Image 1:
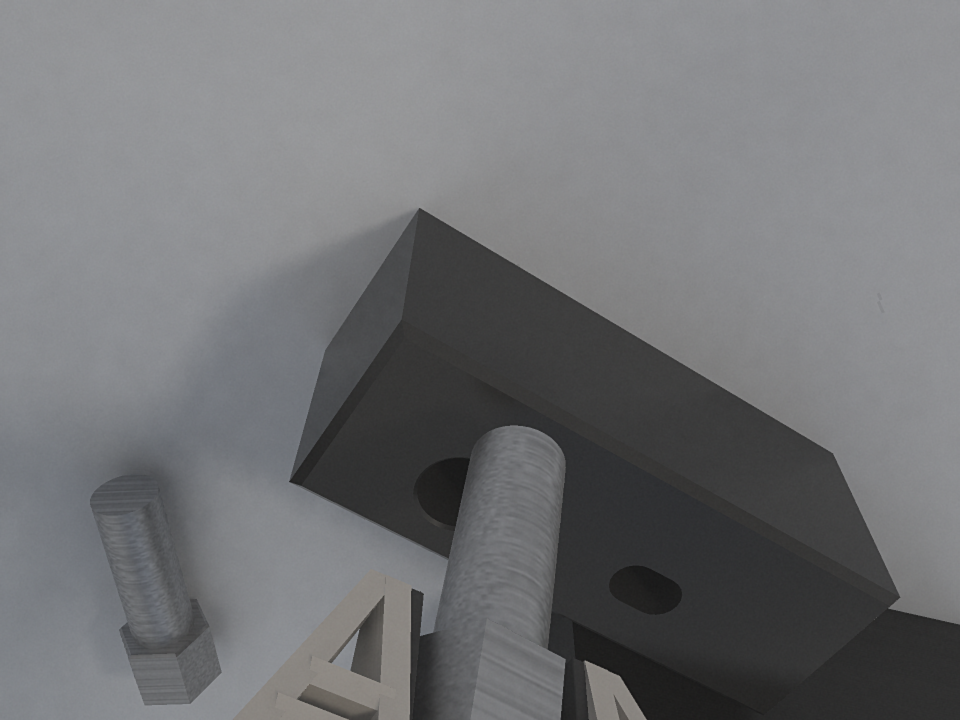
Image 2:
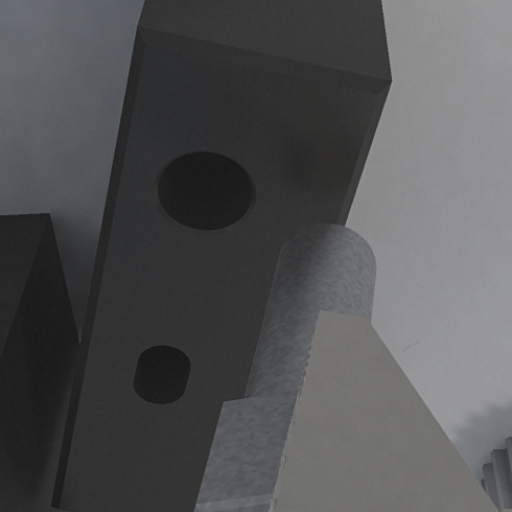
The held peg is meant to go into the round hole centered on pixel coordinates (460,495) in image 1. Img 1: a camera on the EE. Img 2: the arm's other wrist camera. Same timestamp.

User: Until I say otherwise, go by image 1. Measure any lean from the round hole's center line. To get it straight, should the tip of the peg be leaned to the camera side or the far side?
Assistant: Lean it 4° to the far side.

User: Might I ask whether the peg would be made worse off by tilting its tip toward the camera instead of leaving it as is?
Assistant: Yes

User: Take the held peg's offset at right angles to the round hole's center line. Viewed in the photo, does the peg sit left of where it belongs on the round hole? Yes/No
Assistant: No

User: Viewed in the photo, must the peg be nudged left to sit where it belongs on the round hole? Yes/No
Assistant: Yes

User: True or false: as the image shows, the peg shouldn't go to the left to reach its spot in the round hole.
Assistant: False

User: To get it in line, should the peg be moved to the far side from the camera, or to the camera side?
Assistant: To the far side from the camera, 13 mm.

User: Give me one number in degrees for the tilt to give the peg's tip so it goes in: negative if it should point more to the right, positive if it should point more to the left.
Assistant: +7°

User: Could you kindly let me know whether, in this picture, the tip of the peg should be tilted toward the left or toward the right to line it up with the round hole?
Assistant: The tip should be tilted toward the left.

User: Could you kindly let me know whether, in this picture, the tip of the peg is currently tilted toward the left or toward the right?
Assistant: The tip is tilted toward the right.
